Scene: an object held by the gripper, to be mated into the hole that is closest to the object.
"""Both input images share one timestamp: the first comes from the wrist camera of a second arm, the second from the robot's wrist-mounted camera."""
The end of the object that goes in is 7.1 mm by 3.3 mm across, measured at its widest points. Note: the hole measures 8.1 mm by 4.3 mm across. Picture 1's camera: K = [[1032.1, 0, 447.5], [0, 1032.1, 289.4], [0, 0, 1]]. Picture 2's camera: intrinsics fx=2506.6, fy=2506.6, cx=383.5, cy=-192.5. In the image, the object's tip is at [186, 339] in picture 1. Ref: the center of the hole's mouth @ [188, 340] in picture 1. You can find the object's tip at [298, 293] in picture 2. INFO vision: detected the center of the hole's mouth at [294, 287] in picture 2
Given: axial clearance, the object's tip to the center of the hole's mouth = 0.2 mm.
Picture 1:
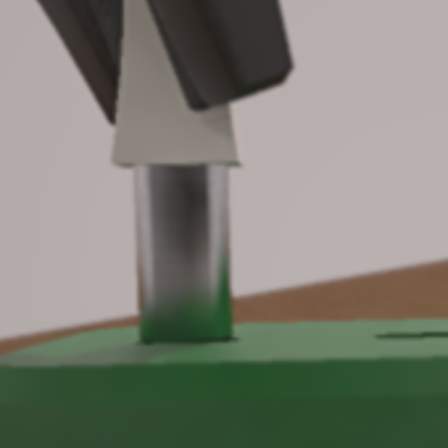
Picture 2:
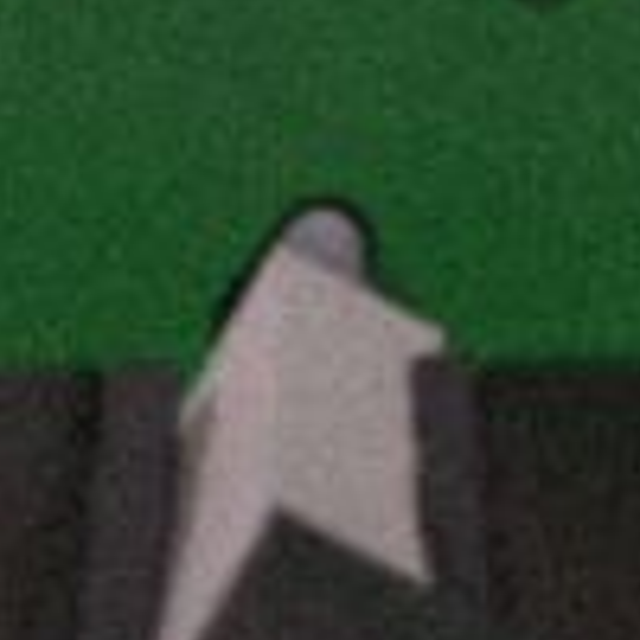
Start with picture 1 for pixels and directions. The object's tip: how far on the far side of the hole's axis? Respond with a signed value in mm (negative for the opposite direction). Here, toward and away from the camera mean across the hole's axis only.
0
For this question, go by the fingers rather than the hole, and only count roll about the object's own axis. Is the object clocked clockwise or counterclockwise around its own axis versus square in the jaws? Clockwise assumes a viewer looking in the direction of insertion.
clockwise
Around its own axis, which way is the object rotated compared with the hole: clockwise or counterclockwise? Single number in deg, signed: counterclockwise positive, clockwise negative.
7
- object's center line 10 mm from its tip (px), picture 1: [182, 207]
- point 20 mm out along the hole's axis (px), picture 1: [178, 77]
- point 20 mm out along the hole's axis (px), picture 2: [283, 470]
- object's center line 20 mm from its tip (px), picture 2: [290, 478]
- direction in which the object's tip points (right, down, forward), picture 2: [-0.02, -0.09, 1.00]
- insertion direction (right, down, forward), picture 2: [-0.02, -0.09, 1.00]
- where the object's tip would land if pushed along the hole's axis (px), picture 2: [298, 292]
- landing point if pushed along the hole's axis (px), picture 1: [186, 341]
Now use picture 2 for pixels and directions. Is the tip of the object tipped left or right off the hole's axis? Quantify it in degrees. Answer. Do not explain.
0°
